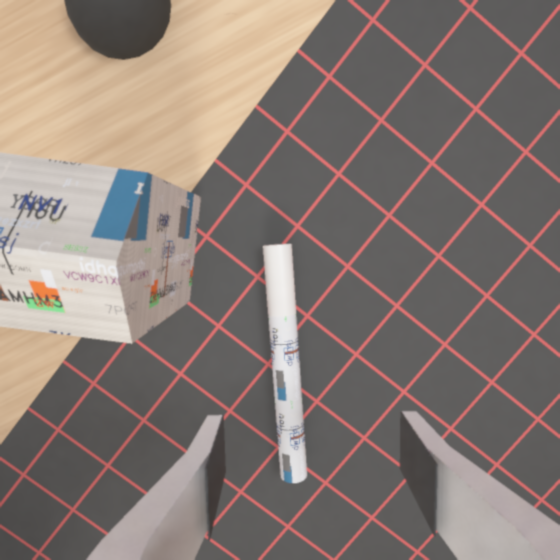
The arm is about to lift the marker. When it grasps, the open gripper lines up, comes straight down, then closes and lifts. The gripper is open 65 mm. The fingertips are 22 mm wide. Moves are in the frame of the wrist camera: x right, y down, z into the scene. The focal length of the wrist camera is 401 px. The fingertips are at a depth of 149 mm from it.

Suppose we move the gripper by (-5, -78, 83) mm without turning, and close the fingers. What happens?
It's held firmly, and lifts cleanly.
